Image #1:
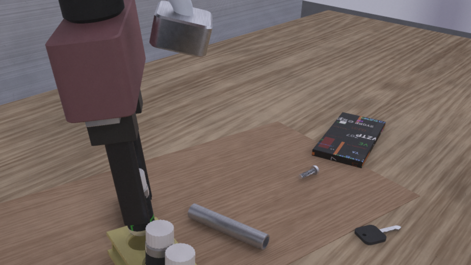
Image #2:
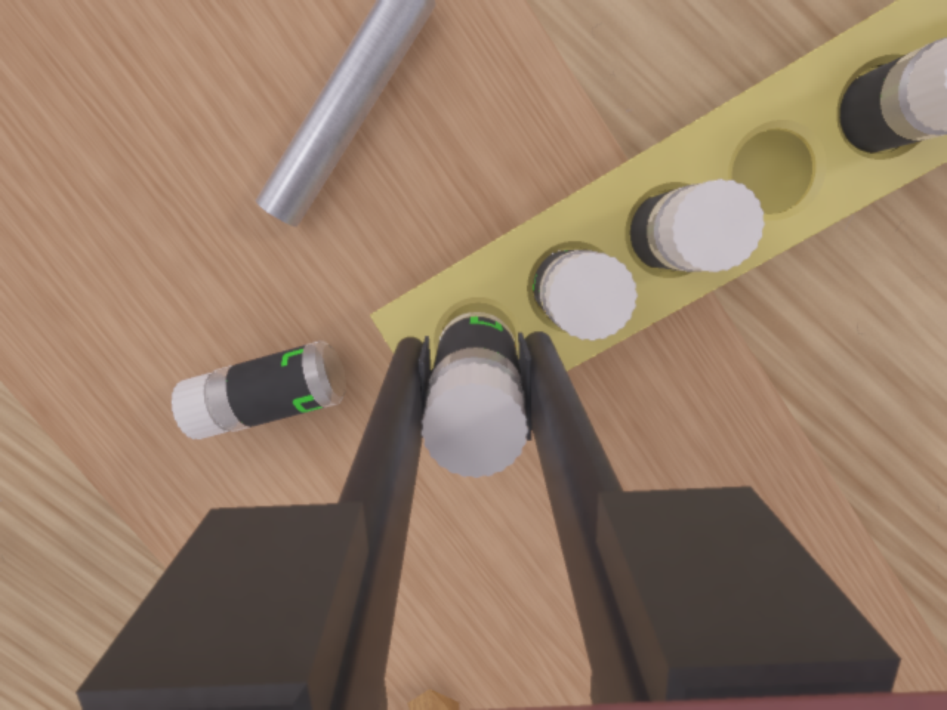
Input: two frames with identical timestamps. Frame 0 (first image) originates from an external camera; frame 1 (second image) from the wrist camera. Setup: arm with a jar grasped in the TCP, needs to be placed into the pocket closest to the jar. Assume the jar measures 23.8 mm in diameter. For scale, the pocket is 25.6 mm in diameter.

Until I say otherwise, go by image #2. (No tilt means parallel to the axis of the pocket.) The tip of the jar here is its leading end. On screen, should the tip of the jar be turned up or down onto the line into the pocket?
down
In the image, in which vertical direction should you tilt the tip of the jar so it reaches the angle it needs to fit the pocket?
Down
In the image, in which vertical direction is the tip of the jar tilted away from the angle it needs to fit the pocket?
Up
